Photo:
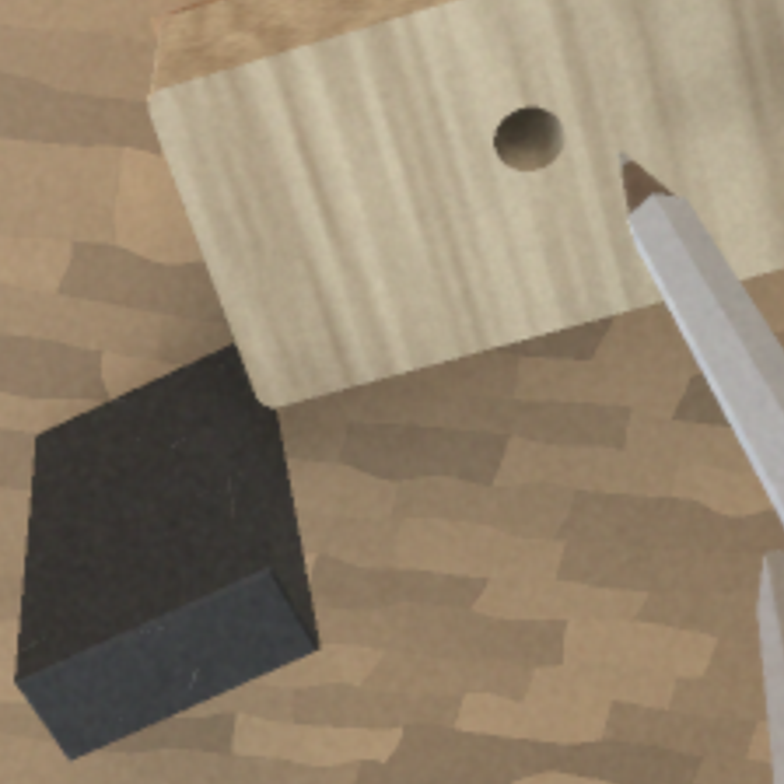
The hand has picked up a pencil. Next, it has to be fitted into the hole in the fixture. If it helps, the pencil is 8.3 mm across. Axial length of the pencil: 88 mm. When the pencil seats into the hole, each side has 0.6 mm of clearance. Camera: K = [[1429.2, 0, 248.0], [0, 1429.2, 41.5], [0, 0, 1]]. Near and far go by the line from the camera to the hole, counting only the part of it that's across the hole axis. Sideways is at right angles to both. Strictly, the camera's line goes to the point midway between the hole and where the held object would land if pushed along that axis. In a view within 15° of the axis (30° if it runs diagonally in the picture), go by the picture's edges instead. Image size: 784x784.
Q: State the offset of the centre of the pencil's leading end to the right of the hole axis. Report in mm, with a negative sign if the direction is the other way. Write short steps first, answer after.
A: Leading end at (621, 154), hole at (529, 139)
Gap along the axis ≈ 4.8 mm
Pushed straight in, it lands at (612, 139)
Its miss has a component of 74.0 px right
Scale that way ≈ 7.6 px/mm
Offset = 74.0 / 7.6 = 9.7 mm
So: 9.7

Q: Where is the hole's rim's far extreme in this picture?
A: (544, 167)

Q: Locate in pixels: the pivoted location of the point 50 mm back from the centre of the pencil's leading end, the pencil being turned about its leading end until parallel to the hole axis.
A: (749, 373)
